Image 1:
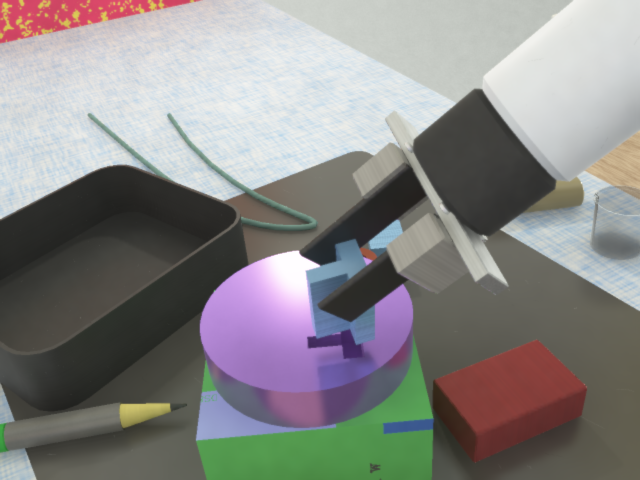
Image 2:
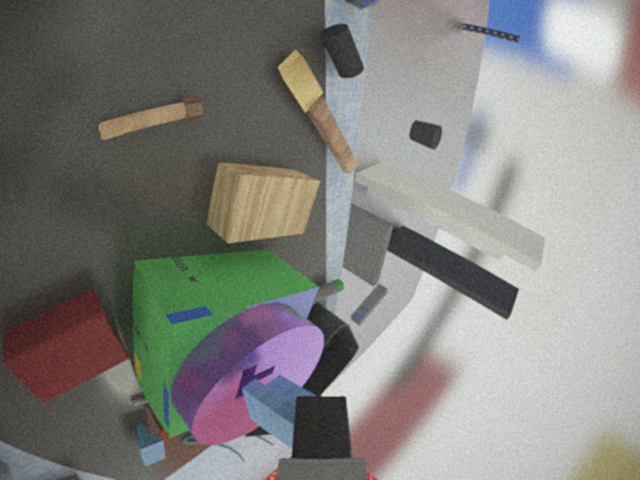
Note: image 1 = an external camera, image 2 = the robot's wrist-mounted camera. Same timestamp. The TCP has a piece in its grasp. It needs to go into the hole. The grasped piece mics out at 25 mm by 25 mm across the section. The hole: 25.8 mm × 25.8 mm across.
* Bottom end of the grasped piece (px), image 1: (340, 324)
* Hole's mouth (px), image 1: (334, 340)
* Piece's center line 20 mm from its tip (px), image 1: (338, 300)
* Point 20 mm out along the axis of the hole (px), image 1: (331, 307)
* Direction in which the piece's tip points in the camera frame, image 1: [0.06, 0.63, 0.77]
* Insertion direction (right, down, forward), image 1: [0.07, 0.82, 0.57]
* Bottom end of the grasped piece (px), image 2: (264, 391)
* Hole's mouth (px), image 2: (257, 377)
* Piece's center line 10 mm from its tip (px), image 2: (277, 400)
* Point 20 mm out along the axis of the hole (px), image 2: (282, 402)
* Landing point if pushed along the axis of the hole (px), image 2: (252, 379)
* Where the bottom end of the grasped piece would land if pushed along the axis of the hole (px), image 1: (341, 339)

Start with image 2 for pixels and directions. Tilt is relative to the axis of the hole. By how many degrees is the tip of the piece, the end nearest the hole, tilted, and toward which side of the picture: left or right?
9° to the left

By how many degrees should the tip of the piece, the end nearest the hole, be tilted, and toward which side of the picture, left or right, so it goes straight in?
9° to the right

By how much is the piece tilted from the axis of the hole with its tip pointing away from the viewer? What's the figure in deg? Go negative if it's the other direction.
13

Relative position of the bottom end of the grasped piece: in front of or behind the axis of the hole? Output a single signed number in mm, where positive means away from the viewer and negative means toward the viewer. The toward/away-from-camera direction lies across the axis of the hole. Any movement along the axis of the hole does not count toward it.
-1.9

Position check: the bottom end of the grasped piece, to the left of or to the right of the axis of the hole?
Left

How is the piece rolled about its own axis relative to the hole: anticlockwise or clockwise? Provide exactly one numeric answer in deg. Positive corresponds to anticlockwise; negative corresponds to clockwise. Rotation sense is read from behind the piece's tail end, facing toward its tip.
13

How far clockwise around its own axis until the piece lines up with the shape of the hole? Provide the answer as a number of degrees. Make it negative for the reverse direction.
13
